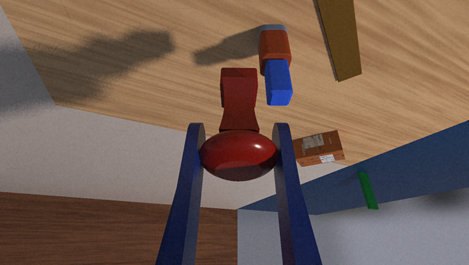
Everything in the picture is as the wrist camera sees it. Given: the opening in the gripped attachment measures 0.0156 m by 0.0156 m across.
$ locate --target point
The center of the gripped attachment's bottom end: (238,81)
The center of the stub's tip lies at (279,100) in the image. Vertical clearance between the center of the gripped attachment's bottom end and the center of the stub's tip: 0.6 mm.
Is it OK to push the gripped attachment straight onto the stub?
No. Tilt the gripped attachment's tail end 2.3° away from the viewer, pivoting on its leading end. Move the gripped attachment 23.7 mm to the right and 21.1 mm away from the viewer. Then guide it straight on.
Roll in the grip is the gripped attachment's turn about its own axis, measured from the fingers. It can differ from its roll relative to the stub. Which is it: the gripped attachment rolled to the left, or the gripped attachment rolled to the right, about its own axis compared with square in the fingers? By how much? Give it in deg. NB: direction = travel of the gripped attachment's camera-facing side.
right, 1.1°
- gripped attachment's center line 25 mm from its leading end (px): (238,116)
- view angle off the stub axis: 51.4°
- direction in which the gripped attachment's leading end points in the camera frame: [0.00, -0.85, 0.52]
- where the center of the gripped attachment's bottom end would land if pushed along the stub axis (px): (238,80)
